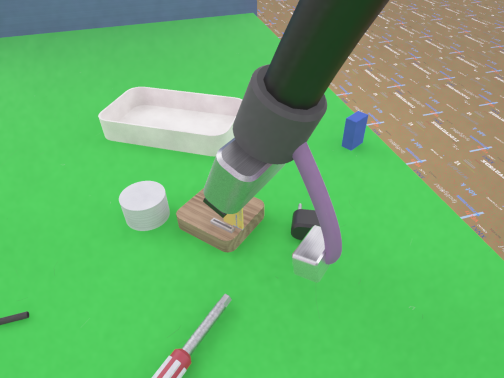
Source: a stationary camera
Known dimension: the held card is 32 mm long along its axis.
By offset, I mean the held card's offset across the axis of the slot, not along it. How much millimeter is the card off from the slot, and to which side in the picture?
11.4 mm to the right
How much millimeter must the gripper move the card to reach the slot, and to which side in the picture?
11.4 mm to the left
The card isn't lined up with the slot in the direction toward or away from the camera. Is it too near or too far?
Too near
